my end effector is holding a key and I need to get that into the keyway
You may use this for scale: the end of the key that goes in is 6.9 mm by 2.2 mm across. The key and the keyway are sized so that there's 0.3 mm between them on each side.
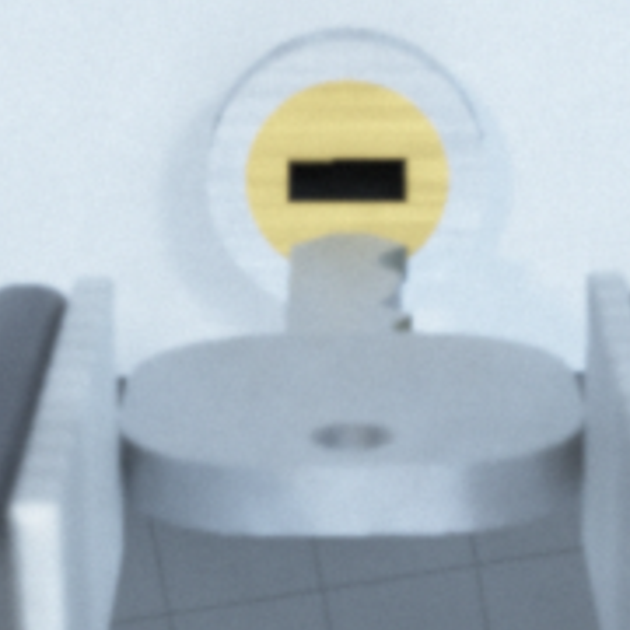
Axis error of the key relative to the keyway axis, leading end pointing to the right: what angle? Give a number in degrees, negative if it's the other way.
0
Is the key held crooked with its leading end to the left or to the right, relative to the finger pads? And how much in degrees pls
0°
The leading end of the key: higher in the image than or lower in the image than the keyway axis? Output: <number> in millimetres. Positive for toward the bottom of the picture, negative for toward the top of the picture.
1.3
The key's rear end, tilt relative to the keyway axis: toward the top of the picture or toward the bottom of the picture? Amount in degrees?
0°
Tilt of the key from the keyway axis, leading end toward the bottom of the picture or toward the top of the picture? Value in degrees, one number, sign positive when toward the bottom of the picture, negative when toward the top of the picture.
0
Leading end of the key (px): [349, 251]
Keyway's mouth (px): [347, 180]
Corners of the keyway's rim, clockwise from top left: [286, 158], [407, 157], [407, 202], [287, 203]
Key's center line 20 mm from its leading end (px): [350, 345]
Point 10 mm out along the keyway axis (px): [347, 218]
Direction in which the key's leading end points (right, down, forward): [-0.02, -0.31, 0.95]
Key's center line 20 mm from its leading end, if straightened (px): [350, 345]
